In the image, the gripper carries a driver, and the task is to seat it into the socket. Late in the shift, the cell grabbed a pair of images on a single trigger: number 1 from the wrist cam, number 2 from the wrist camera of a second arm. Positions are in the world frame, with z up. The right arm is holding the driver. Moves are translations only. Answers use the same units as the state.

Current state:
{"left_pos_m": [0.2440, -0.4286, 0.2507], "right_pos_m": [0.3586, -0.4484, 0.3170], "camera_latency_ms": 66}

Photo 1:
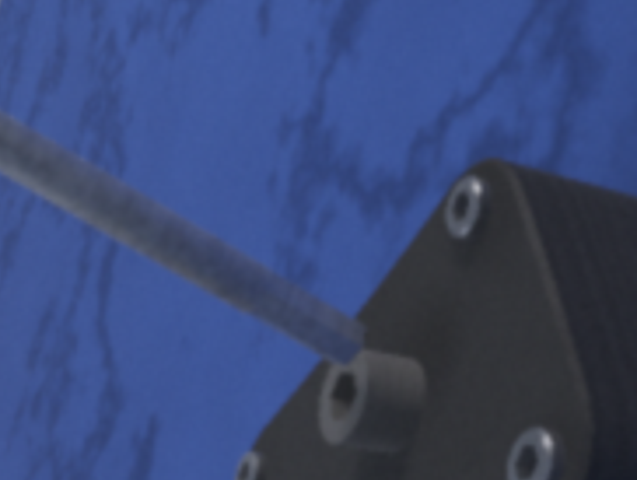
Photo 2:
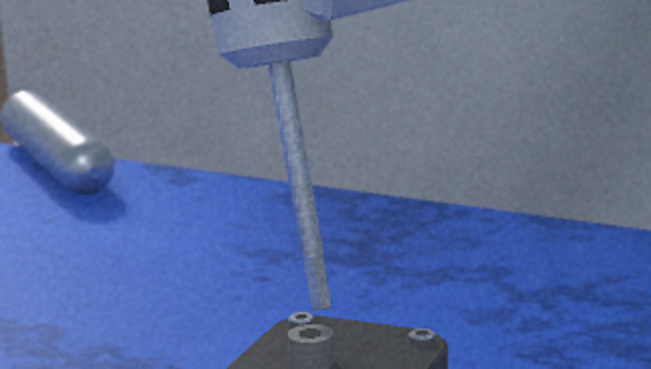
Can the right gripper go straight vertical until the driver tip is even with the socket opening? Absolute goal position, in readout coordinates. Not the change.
[0.3586, -0.4484, 0.3145]
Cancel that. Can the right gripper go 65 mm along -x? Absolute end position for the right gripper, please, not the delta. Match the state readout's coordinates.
[0.2936, -0.4484, 0.3170]
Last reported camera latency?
66 ms
